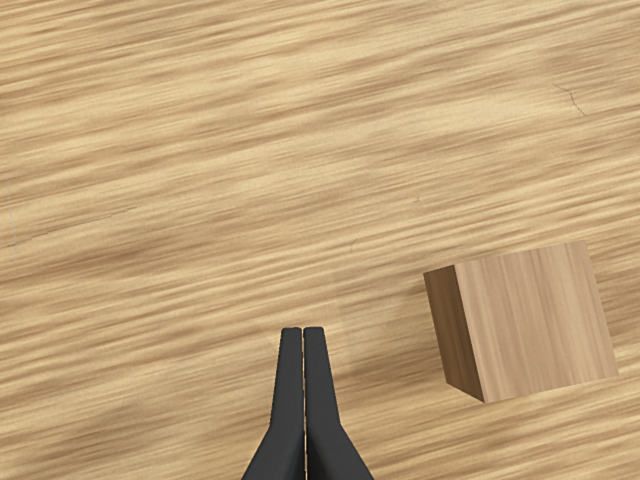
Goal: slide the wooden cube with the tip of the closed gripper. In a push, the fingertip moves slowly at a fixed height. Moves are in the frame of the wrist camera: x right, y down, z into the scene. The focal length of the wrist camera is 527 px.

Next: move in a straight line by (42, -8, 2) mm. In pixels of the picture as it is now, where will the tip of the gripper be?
(472, 323)

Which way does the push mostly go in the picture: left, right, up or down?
right

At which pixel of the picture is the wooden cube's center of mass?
(509, 318)

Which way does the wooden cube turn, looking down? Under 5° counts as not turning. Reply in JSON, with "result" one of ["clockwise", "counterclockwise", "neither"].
{"result": "neither"}
